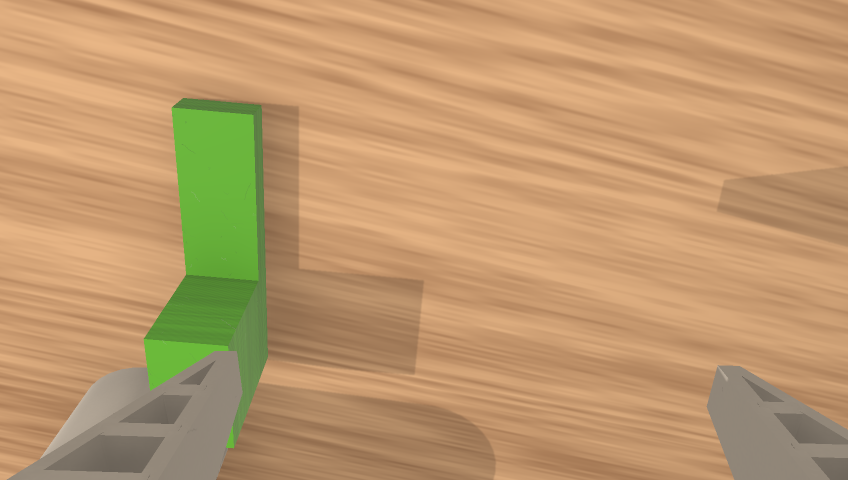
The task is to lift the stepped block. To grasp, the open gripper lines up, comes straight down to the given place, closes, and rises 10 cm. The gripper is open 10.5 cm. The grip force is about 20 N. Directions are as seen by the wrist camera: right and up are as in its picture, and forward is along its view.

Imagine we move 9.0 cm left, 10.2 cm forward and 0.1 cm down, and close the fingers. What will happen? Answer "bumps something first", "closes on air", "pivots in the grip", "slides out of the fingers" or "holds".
holds
